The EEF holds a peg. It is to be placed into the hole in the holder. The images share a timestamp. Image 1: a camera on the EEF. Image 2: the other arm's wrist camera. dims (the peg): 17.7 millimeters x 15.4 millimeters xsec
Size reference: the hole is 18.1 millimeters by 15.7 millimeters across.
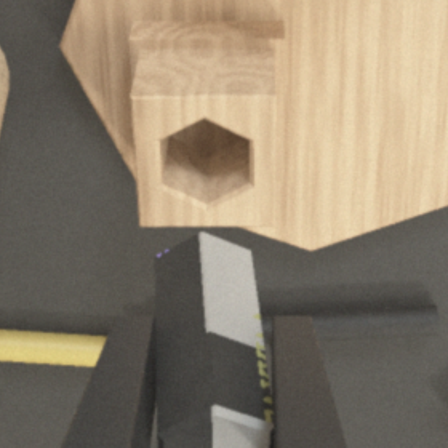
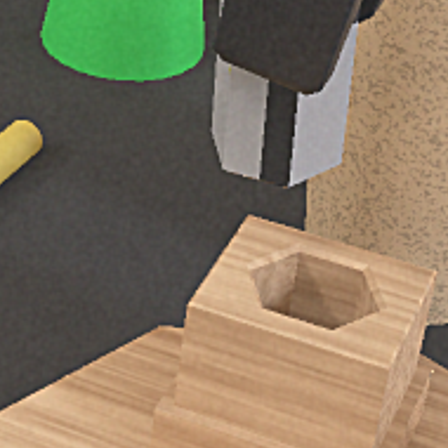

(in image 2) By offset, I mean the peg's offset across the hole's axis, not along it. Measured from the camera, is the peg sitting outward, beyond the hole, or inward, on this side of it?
Outward
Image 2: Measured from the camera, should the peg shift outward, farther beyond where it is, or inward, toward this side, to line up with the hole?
Inward
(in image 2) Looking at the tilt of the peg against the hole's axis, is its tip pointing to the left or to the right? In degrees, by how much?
right, 3°
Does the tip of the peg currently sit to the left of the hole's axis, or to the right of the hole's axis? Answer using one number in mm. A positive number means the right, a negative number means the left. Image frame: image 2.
-8.1
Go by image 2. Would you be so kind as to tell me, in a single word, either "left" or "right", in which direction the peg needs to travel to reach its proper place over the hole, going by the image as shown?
right
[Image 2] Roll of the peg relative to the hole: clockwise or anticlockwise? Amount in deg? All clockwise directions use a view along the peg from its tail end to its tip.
0°
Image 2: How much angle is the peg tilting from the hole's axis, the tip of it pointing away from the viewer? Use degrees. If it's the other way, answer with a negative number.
5
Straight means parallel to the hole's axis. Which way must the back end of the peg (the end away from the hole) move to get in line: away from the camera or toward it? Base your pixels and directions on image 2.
Away from the camera
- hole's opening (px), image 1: (205, 164)
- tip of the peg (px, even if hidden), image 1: (203, 271)
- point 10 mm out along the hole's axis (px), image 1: (202, 197)
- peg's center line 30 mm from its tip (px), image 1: (214, 417)
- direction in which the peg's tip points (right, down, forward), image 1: [-0.10, -0.49, 0.87]
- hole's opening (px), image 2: (314, 285)
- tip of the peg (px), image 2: (274, 151)
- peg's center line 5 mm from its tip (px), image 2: (277, 121)
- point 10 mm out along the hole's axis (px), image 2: (325, 224)
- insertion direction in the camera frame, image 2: [-0.02, 0.86, 0.52]
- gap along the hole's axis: 19.0 mm
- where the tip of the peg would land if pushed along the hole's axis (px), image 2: (256, 268)
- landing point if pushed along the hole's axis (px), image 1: (208, 202)
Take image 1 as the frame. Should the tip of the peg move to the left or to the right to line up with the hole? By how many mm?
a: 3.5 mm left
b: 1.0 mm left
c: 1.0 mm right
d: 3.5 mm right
b
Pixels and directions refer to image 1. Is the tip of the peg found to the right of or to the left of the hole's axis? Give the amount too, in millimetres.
right, 1.0 mm
